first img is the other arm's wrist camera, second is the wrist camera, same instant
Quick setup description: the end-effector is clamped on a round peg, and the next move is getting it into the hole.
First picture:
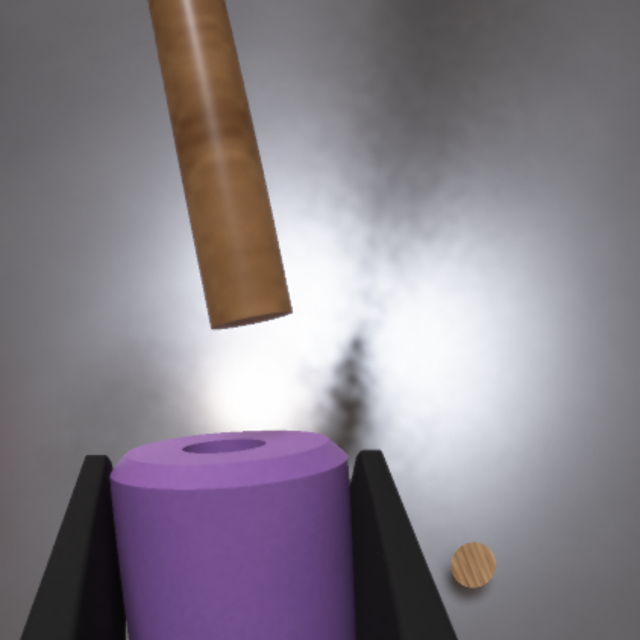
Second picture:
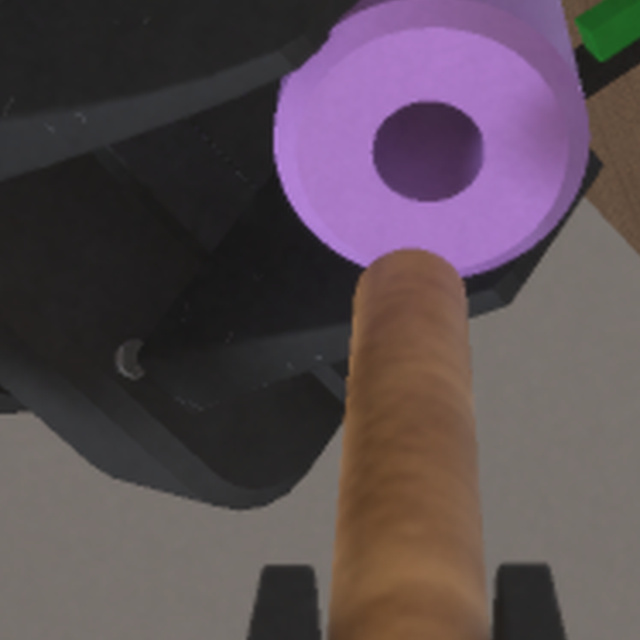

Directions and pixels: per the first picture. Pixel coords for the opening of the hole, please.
[224, 445]
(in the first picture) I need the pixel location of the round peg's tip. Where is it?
[252, 320]
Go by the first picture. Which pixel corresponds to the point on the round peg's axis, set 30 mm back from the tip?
[202, 76]
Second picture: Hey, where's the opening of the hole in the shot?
[428, 152]
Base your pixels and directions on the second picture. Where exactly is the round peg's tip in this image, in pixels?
[410, 300]
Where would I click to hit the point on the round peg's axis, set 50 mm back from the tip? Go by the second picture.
[408, 638]
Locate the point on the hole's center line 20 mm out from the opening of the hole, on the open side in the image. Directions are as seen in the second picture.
[432, 262]
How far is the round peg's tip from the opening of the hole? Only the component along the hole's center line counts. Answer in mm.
14.6 mm
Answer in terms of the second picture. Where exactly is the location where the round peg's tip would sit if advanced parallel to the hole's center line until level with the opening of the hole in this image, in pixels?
[409, 218]
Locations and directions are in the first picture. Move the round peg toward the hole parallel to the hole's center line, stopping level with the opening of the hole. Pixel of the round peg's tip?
[261, 450]
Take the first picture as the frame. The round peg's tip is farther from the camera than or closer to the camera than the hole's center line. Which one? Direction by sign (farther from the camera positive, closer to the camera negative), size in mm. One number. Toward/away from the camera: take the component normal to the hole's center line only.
-5.4
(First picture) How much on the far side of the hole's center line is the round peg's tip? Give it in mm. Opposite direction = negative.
-5.4
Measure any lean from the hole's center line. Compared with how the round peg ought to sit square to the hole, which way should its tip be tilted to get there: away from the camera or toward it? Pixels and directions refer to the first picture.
Away from the camera
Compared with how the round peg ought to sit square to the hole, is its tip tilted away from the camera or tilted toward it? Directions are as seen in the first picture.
Toward it
